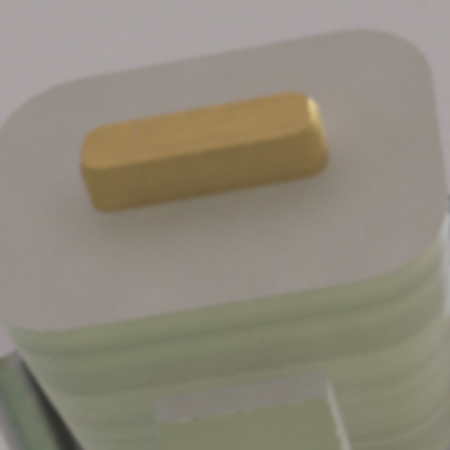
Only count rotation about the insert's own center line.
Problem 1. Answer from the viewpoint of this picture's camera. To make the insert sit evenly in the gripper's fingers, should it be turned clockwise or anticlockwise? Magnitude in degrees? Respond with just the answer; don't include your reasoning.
Clockwise, 2°
